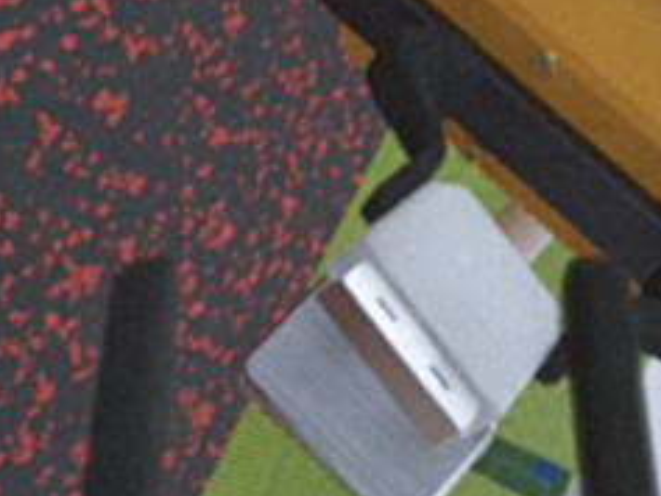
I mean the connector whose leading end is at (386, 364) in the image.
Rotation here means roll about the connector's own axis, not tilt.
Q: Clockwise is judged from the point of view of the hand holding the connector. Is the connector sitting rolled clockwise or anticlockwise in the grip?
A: anticlockwise
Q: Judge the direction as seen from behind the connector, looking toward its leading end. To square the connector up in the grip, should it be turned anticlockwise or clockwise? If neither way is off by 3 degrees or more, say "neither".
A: clockwise
